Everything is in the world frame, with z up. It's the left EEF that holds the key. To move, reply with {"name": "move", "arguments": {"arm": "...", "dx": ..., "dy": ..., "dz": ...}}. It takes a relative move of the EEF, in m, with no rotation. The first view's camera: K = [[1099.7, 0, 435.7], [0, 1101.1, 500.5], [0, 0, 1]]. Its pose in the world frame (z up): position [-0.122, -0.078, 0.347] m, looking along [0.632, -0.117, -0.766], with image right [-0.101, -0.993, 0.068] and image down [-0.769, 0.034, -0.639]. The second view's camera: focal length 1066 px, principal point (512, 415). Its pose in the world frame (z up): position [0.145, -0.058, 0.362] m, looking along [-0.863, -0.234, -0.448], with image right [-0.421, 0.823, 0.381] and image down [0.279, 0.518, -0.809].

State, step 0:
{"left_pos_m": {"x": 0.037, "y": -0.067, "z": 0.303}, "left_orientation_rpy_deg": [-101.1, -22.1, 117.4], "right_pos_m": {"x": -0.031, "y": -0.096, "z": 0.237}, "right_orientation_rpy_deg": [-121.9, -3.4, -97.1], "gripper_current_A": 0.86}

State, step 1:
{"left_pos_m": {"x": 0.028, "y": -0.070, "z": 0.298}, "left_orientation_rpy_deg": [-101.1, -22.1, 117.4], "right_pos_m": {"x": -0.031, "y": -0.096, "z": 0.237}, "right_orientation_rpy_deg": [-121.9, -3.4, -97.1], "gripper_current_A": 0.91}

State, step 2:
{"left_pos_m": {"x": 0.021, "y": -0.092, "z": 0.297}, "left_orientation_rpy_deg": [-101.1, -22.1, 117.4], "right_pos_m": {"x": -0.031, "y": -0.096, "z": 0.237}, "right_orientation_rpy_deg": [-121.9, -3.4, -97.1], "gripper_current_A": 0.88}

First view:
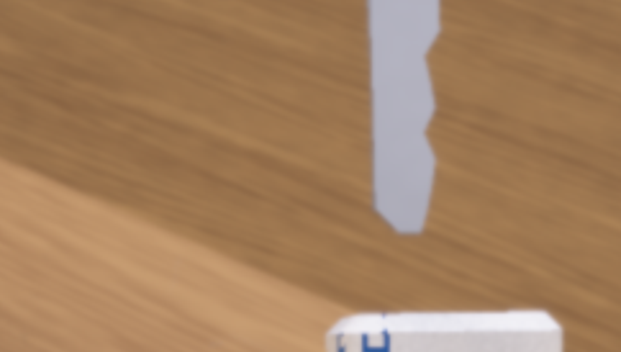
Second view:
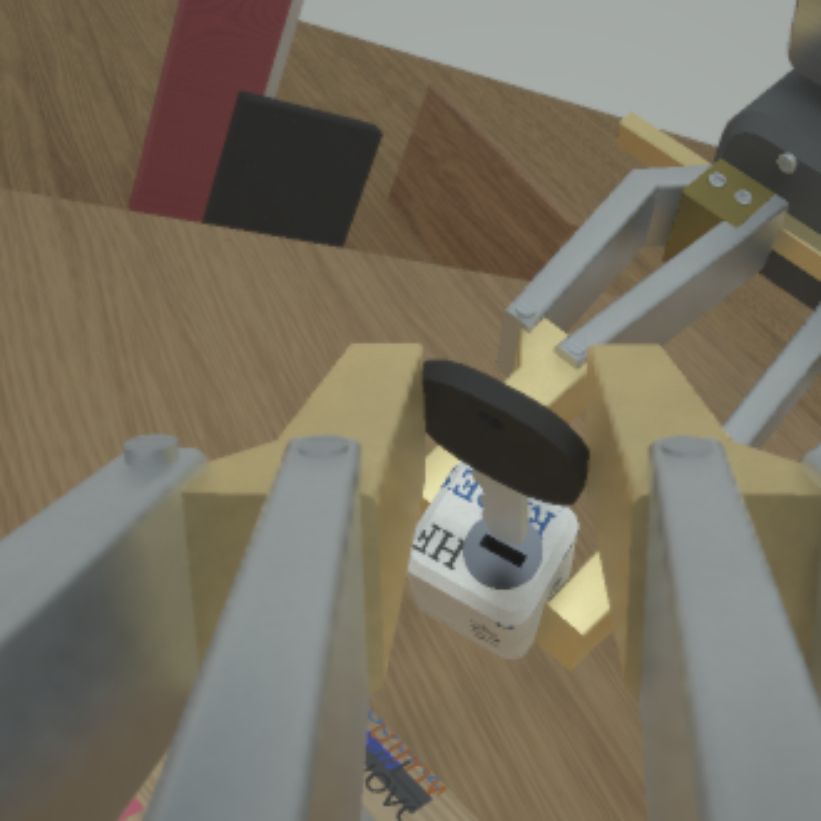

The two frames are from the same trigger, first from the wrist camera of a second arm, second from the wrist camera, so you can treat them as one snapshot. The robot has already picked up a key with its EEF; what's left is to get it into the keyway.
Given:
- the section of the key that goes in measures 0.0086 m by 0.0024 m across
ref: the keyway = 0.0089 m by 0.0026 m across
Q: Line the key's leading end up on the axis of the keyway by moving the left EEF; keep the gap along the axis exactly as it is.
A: {"name": "move", "arguments": {"arm": "left", "dx": 0.000, "dy": 0.000, "dz": 0.000}}
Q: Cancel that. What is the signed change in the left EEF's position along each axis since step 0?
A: {"x": -0.016, "y": -0.025, "z": -0.006}
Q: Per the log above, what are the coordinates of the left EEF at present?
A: {"x": 0.021, "y": -0.092, "z": 0.297}
